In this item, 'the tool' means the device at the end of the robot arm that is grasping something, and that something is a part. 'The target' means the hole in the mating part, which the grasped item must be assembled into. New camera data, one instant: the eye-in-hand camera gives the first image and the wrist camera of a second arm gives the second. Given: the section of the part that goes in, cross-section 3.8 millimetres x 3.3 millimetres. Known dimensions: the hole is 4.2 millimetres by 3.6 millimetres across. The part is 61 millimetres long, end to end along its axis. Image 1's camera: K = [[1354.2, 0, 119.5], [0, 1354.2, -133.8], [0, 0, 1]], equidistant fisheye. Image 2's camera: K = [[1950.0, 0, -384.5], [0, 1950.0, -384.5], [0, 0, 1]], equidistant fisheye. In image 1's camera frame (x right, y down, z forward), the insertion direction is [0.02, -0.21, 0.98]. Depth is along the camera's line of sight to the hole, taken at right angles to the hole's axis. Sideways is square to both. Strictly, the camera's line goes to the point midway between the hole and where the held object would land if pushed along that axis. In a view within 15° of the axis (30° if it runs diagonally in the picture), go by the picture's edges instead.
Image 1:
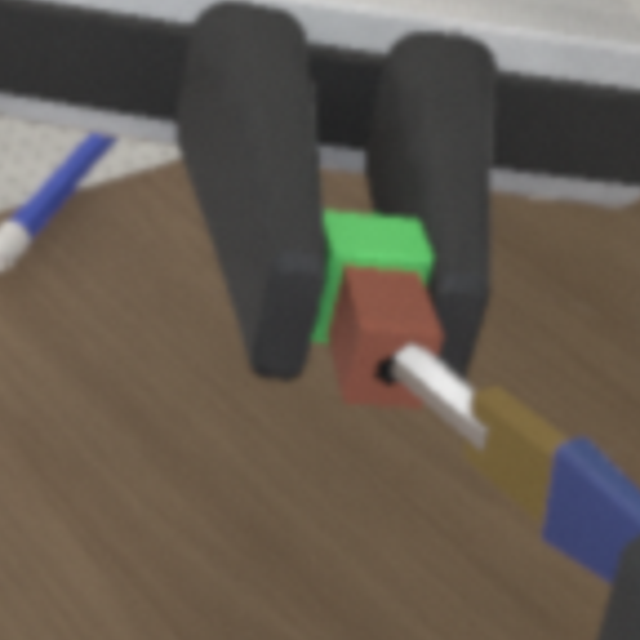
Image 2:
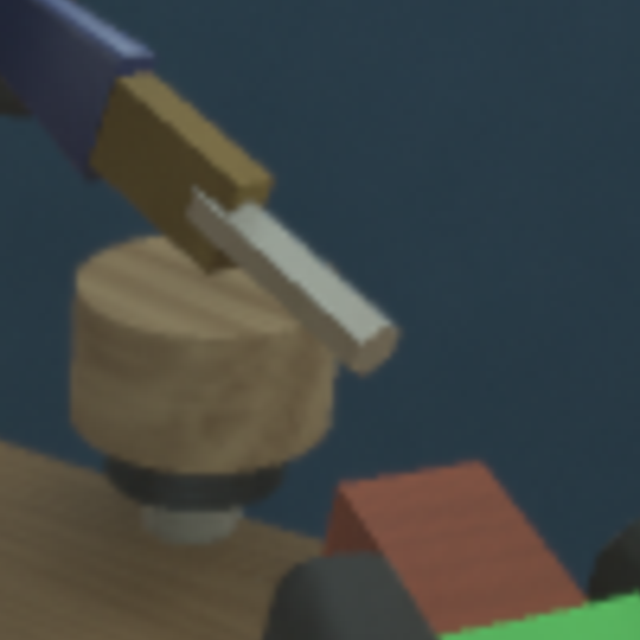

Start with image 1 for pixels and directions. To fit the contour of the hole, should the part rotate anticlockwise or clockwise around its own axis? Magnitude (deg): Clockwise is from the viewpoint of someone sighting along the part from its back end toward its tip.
Hard to tell from this view: probably between 17° clockwise and 12° anticlockwise. I'd look again from closer, or from another side.
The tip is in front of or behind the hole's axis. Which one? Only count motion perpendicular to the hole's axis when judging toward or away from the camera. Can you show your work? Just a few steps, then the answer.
Image 1: tip at (408, 361), hole at (392, 370)
Image 2: tip at (376, 350), hole at (393, 540)
Let g be the gap along the axis, d the offset away from image 1's camera, and s the offset to the right in image 1
s ≈ 1.7 mm
In image 1 it looks -0.3 mm out along the axis: 0.57 g + 0.82 d - 0.01 s = -0.3
In image 2 it looks 9.5 mm out along the axis: 0.74 g - 0.3 d + 0.6 s = 9.5
Solving: g = 8.8 mm, d = -6.5 mm
So: in front
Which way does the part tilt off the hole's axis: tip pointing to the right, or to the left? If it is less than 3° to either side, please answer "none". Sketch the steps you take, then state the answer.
Tip at (408, 361)
30 mm back along its center line: (598, 517)
If it were straight, that would be at (474, 570)
The difference has a component of 135.2 px to the right
At about 13.21 px/mm, that's 135.2 / 13.21 = 10.2 mm
Its back end leans asin(10.2 / 30) = 20° that way, so its tip points to the left
So: left
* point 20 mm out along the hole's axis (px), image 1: (428, 489)
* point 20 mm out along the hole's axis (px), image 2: (262, 346)
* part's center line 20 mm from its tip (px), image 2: (169, 163)
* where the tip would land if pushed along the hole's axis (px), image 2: (442, 437)
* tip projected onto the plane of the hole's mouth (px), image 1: (393, 314)
